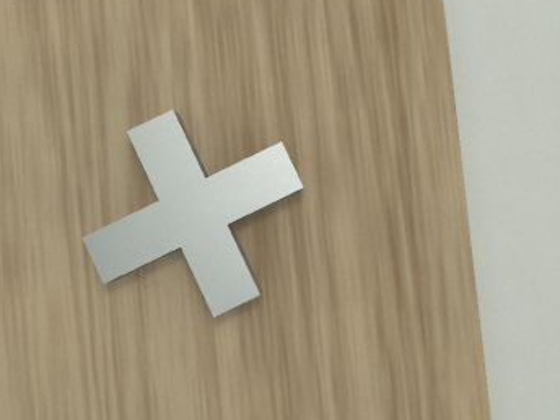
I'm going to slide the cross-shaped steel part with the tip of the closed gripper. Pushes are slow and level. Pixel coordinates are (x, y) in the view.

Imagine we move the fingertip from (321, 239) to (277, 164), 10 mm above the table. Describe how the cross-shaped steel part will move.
It slides, and turns counterclockwise by about 20° (seen from above).
